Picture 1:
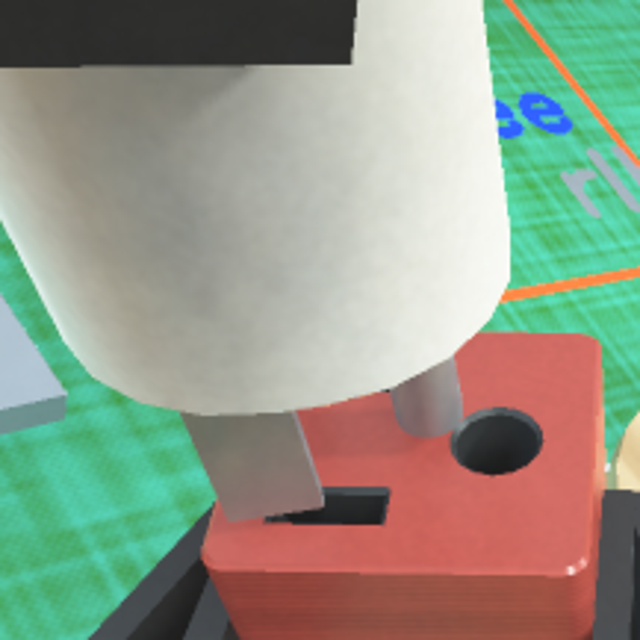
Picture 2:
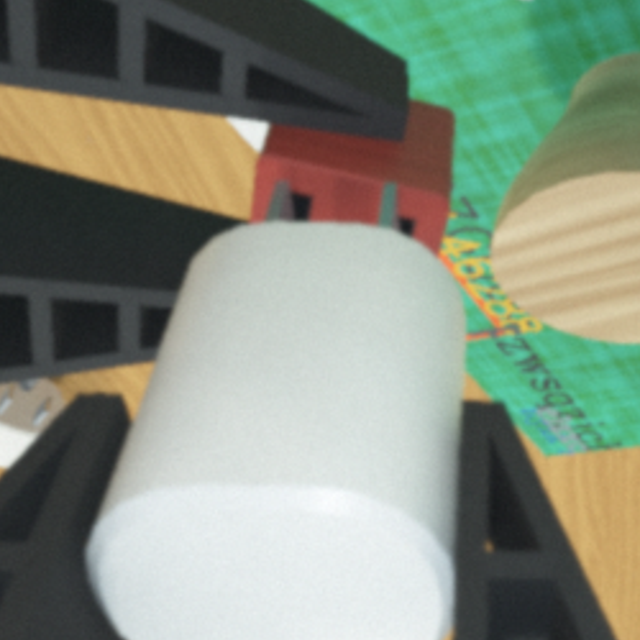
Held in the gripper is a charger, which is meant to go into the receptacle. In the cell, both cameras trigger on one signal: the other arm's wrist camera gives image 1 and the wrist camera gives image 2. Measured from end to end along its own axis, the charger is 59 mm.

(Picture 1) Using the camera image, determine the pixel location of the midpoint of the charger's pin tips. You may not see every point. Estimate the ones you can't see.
[348, 431]

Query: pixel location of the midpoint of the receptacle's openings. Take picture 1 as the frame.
[414, 439]

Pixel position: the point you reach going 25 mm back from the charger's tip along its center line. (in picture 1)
[253, 111]

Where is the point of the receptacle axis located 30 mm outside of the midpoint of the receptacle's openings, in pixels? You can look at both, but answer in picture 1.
[328, 40]

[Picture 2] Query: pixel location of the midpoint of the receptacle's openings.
[340, 268]

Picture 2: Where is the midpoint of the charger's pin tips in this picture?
[342, 242]

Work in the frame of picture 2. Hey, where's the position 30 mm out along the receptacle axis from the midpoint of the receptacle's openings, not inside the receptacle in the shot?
[313, 422]

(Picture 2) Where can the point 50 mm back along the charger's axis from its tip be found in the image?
[287, 530]

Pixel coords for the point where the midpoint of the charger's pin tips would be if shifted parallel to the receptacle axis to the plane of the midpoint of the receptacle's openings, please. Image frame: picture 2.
[343, 237]

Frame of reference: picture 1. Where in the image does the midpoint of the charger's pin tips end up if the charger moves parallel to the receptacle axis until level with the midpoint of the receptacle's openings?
[350, 441]

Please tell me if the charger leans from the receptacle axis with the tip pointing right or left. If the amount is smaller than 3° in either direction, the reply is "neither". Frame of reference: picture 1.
neither

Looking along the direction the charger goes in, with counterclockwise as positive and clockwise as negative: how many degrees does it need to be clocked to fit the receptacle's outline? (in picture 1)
-12.9°

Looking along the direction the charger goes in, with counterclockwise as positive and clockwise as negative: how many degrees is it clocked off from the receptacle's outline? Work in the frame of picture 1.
12.9°

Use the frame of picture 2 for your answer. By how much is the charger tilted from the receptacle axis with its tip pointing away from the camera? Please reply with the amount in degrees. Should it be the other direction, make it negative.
0.8
